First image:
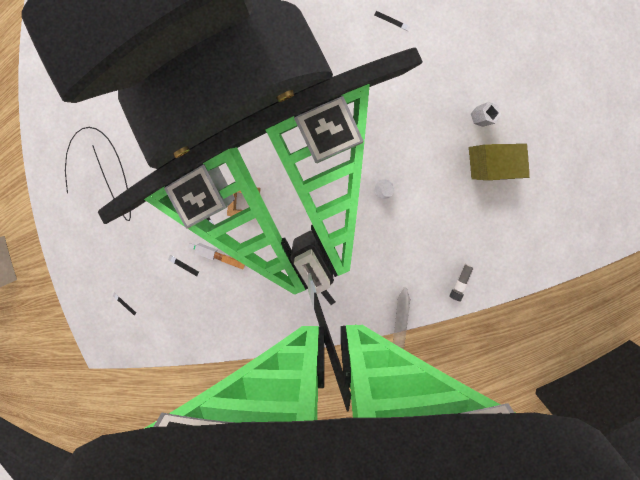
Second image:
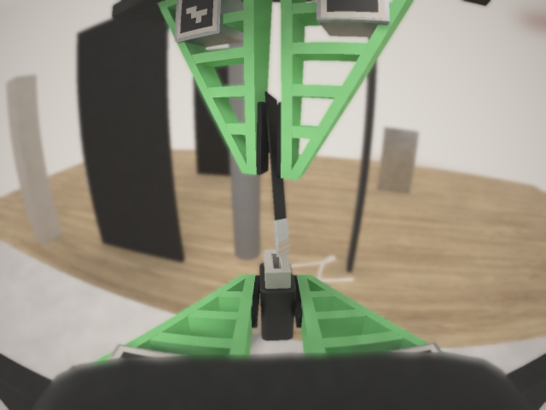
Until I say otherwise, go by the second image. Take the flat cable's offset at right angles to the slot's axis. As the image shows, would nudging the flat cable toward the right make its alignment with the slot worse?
Yes

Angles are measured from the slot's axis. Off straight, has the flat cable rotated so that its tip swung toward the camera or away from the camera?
Toward the camera

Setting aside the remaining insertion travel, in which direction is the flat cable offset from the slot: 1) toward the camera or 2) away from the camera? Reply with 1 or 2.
2

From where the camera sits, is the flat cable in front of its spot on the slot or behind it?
behind

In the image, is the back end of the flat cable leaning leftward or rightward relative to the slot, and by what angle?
Leftward, 4.9°

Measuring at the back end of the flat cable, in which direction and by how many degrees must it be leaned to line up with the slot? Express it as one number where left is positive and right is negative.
-4.9°

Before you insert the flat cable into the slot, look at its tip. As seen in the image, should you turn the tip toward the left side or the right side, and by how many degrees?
The left side, 4.9 degrees
